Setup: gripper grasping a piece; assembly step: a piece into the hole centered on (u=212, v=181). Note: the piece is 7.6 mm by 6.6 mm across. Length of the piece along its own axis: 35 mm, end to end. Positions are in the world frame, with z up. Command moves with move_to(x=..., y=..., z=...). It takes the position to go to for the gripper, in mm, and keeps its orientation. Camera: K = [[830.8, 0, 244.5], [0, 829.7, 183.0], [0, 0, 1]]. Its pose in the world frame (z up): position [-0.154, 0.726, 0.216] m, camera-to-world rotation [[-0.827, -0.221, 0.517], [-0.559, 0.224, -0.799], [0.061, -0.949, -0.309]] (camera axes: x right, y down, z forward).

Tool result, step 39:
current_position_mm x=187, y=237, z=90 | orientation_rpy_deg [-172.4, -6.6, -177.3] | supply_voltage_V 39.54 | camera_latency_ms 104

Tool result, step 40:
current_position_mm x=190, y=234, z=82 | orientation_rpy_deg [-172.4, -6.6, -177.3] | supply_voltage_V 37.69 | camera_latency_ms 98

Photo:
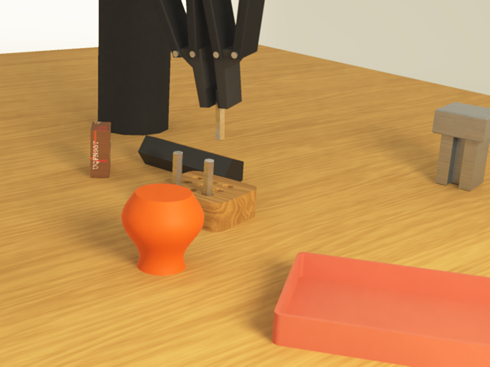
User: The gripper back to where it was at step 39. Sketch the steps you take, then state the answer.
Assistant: Now at x=190, y=234, z=82
Move by x=-3, y=3, z=8
x: 190 - 3 = 187
y: 234 + 3 = 237
z: 82 + 8 = 90
Answer: move_to(x=187, y=237, z=90)
